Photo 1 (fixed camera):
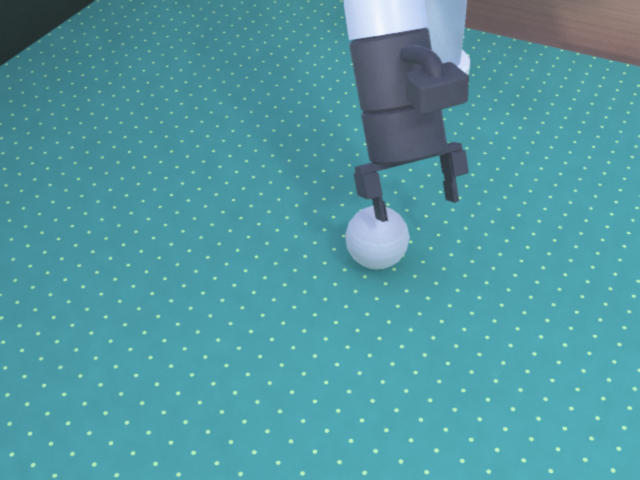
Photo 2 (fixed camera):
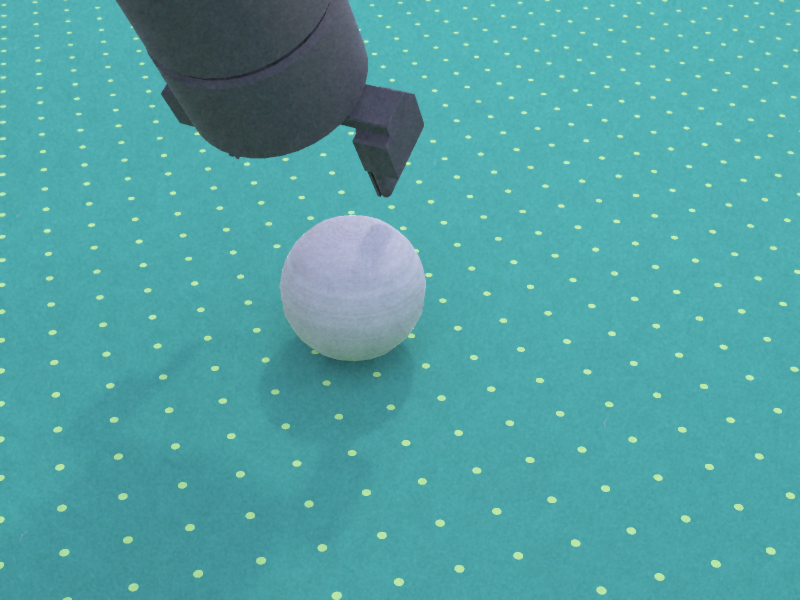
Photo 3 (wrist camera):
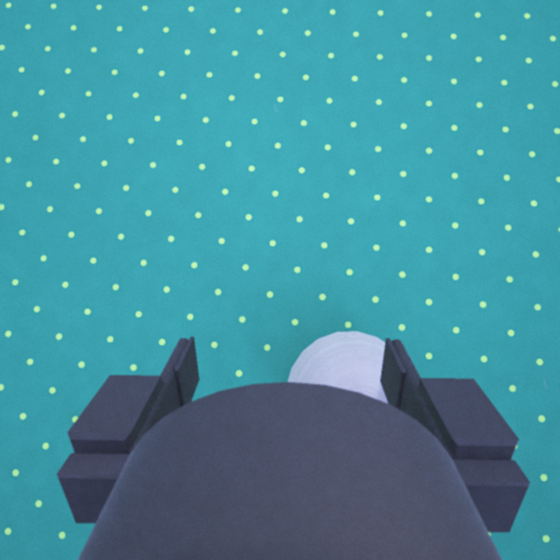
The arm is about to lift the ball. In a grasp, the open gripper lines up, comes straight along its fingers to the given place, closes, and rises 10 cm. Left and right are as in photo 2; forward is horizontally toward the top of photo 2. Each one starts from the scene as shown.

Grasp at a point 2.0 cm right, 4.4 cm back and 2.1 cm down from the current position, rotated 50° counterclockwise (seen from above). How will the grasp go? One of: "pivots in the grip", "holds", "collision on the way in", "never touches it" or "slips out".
slips out

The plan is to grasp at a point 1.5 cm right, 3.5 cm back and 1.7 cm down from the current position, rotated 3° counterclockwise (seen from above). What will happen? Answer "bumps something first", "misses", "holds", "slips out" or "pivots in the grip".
slips out

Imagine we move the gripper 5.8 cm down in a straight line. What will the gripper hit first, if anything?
The ball

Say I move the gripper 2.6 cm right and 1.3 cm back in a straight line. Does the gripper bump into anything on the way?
No
